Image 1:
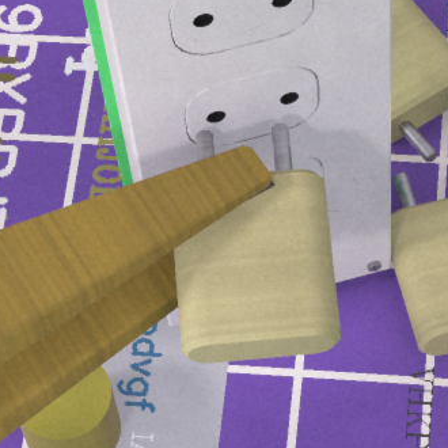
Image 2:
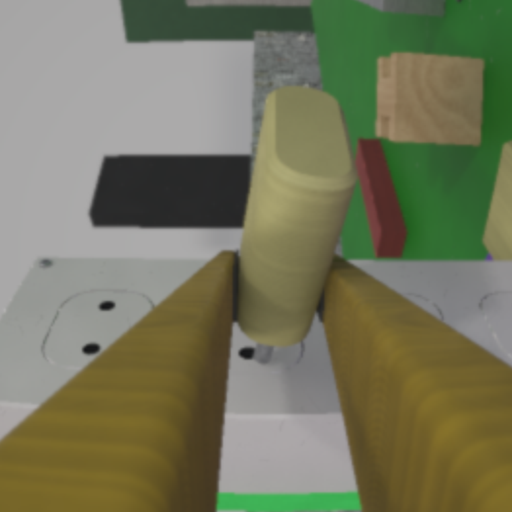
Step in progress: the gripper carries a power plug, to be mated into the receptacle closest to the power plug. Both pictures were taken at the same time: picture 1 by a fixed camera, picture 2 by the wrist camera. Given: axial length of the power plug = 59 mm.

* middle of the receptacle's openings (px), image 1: (252, 107)
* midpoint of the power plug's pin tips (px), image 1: (241, 129)
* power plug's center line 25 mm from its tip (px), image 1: (250, 221)
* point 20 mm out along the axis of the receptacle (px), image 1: (274, 172)
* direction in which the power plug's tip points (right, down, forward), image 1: [-0.09, -0.93, 0.36]
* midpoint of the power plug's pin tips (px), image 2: (262, 329)
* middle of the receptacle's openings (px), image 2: (248, 329)
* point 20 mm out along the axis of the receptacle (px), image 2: (248, 264)
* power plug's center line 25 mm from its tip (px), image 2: (279, 256)
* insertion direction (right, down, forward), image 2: [-0.01, 0.86, 0.50]
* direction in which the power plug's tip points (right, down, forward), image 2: [-0.15, 0.75, 0.65]
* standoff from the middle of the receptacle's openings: 3.3 mm
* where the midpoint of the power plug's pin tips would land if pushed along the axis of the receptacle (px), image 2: (262, 339)
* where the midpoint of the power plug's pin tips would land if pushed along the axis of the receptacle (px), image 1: (238, 119)
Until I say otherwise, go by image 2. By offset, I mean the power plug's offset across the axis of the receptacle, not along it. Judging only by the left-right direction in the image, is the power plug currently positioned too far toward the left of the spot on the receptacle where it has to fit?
No
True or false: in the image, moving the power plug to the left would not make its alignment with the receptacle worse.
True
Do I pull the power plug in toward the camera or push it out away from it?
Push it out away from the camera, 3.9 mm.
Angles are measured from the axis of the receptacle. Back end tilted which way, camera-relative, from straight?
Toward the camera.
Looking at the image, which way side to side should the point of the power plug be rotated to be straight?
Right
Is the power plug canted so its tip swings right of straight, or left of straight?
Left
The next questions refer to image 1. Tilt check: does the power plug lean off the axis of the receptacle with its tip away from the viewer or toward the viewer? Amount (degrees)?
7 degrees toward
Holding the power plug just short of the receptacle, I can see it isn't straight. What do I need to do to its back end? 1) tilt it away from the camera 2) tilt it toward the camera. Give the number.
2
